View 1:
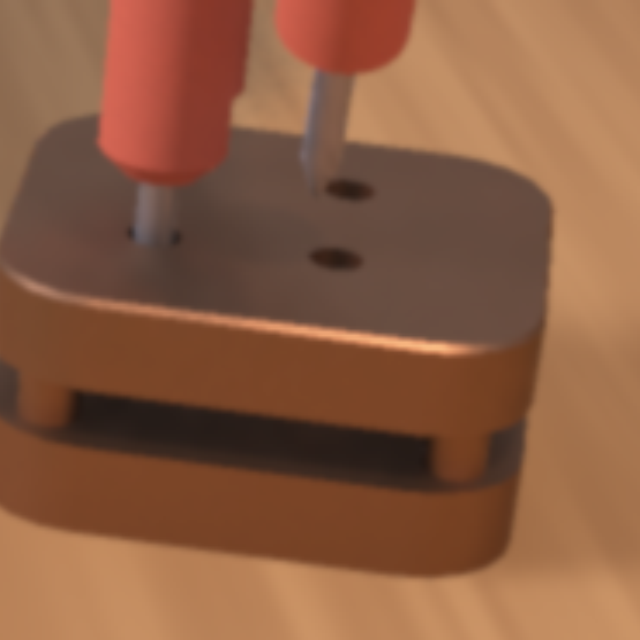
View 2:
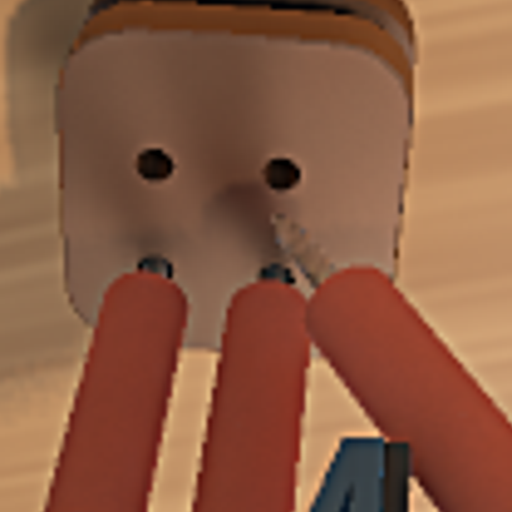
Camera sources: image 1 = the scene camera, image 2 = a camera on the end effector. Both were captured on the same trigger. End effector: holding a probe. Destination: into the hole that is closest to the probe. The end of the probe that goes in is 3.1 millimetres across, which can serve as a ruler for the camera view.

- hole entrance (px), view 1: (336, 259)
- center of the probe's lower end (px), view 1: (314, 196)
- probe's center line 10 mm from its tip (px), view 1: (328, 109)
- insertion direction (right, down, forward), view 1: [-0.09, 0.82, 0.56]
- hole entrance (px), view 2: (281, 174)
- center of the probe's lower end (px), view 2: (274, 214)
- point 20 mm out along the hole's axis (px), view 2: (264, 277)
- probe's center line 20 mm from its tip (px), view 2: (351, 311)
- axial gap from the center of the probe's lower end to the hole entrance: 5 mm
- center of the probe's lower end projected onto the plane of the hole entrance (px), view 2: (278, 191)
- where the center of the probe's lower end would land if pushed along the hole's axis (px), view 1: (307, 254)
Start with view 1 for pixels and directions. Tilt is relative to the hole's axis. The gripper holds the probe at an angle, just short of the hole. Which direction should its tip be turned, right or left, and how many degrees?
Right, 2 degrees
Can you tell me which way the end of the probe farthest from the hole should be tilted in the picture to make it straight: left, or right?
Left
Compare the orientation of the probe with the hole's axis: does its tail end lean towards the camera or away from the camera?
towards
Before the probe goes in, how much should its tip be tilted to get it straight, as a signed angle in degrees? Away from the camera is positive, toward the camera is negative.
-28°
